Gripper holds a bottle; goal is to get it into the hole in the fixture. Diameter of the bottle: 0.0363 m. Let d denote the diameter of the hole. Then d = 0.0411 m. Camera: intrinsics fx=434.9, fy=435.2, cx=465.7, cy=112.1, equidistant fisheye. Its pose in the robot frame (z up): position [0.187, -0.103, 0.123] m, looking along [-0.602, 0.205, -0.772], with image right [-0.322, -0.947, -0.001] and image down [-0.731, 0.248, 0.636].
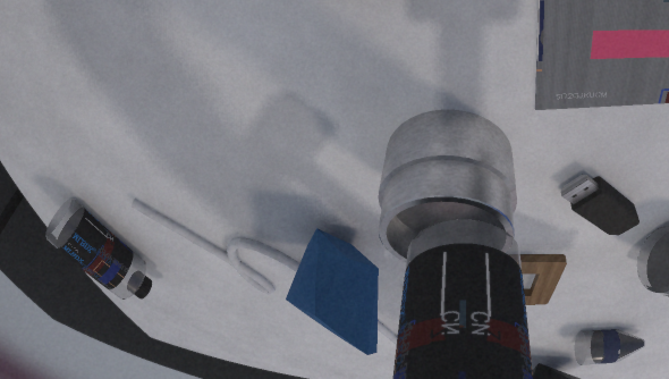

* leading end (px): [463, 253]
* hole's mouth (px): [446, 238]
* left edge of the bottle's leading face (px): [414, 251]
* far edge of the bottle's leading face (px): [462, 281]
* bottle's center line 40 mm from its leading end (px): [463, 364]
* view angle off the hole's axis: 56.2 degrees
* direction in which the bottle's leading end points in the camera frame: [0.00, -0.53, 0.85]
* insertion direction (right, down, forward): [0.00, -0.64, 0.77]
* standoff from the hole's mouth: 0.0074 m
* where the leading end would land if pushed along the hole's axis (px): [463, 234]

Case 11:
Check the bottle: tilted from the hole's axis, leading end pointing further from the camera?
yes

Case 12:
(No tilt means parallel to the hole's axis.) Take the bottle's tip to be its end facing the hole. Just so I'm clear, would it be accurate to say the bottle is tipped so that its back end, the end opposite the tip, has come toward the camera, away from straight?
Yes

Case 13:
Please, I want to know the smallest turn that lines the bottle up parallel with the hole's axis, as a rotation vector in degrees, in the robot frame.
[-2, -7, 0]

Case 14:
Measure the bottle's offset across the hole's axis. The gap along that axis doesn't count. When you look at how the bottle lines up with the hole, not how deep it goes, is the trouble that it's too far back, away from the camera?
No

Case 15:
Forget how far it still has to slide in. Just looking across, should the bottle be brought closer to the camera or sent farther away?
farther away

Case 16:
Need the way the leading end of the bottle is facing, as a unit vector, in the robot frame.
[-0.12, 0.04, -0.99]
